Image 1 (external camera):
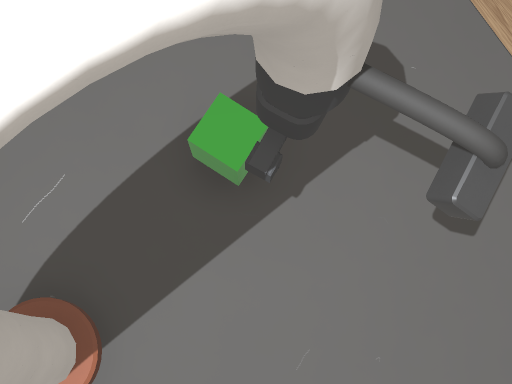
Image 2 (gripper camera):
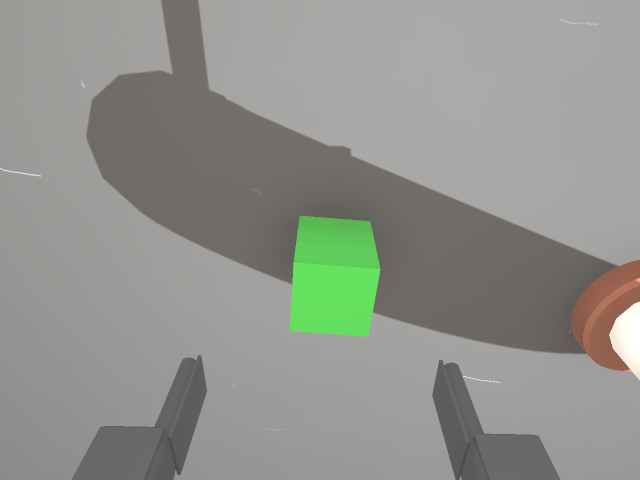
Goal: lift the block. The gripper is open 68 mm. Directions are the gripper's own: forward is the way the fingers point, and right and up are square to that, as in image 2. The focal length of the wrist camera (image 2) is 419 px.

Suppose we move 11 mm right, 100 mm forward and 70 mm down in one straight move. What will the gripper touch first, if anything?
Nothing

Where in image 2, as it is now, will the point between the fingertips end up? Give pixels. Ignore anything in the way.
(340, 331)

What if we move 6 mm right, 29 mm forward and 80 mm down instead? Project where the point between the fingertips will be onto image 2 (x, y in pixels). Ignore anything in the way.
(331, 455)

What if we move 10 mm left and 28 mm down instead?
(286, 437)
